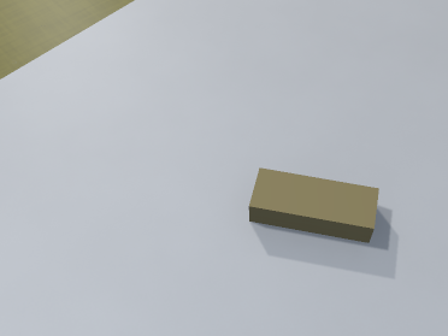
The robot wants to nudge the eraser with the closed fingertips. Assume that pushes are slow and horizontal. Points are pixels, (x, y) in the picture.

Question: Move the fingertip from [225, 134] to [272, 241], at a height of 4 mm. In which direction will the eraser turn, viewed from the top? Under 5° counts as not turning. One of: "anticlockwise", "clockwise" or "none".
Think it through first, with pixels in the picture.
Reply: In the picture, it goes mostly down.
The center of mass is at [313, 205].
The push's line passes left of the center of mass.
Pushing down, left of the center of mass, turns it counterclockwise.
Answer: anticlockwise
